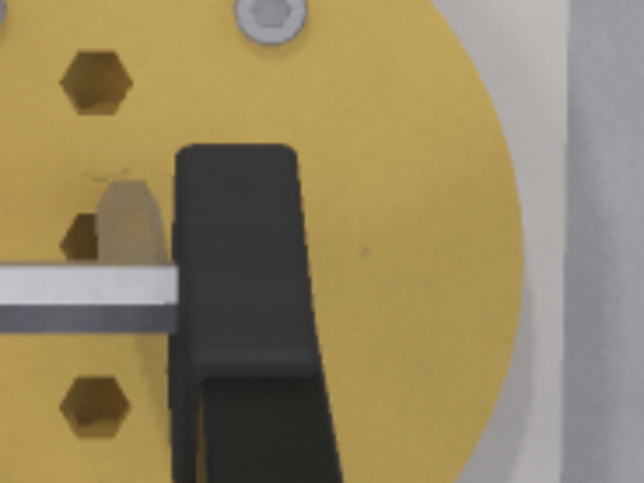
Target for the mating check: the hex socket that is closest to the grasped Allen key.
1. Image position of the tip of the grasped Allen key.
[127, 205]

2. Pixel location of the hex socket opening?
[95, 245]

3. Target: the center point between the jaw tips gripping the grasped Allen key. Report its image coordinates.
[37, 263]

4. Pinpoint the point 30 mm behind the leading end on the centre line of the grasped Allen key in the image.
[134, 275]

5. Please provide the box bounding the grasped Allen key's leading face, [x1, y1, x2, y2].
[98, 178, 157, 232]

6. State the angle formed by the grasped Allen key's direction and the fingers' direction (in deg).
33°

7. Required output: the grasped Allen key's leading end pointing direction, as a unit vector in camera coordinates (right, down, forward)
[-0.06, -0.08, 1.00]

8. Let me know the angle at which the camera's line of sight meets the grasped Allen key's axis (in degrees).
8°

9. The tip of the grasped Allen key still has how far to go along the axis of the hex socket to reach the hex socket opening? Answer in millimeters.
Hard to tell when looking along the axis: about 0 to 15 mm. A look from the side would settle it.

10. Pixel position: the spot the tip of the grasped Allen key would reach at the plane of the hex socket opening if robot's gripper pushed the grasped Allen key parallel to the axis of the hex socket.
[127, 205]

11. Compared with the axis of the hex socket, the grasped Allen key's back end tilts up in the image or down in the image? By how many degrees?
0°

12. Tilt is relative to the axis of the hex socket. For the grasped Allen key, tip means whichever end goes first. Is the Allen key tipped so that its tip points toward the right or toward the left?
Its tip points toward the left.

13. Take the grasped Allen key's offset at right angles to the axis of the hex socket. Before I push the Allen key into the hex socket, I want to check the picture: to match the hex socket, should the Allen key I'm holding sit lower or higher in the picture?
lower
